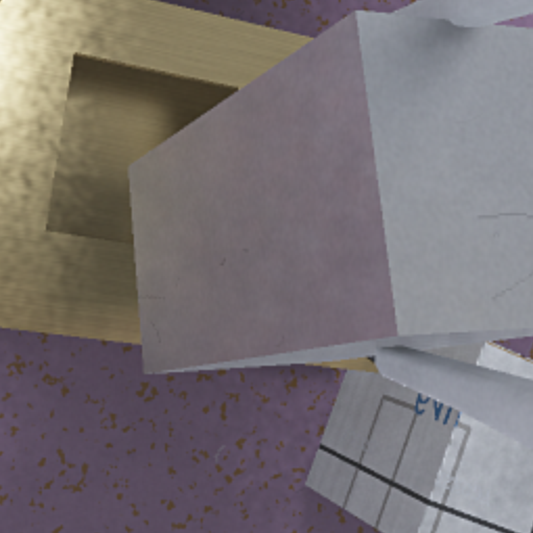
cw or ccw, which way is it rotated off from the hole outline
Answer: ccw
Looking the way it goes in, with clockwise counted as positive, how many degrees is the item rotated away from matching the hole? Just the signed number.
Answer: -9
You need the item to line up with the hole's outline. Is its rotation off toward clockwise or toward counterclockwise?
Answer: It's off toward counterclockwise.
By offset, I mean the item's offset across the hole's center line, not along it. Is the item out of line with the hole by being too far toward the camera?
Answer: No
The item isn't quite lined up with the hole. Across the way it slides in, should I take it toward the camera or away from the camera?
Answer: toward
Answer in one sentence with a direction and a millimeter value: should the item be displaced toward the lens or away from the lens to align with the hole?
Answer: It should be displaced 6.8 mm toward the lens.
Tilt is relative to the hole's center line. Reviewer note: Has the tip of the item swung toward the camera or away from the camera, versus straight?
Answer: The tip has swung 5° toward the camera.
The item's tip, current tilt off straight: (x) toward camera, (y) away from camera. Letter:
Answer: x
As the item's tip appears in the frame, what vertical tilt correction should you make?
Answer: Tip tilted up
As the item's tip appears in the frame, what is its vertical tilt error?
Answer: Tip tilted down
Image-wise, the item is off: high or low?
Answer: Low
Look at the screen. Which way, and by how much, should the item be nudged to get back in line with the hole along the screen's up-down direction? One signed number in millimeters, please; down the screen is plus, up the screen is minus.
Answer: -19.5 mm
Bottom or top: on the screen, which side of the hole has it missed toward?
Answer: bottom
